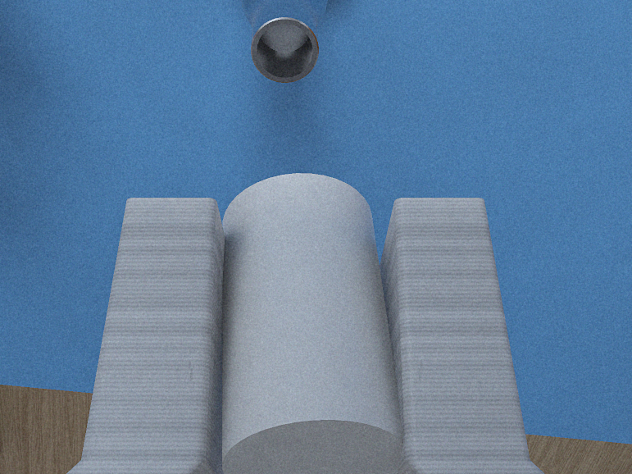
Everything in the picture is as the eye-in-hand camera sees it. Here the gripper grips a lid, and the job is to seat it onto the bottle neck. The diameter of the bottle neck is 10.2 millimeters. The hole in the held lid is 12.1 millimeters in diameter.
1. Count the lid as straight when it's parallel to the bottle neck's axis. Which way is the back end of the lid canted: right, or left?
It's canted right.
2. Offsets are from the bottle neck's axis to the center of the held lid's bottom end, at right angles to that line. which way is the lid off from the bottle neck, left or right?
right
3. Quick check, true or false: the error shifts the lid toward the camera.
False
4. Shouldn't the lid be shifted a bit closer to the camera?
Yes
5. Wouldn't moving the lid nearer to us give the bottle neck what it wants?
Yes
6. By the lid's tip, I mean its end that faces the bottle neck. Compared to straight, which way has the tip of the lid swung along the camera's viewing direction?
Toward the camera
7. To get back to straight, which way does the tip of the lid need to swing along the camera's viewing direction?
Away from the camera
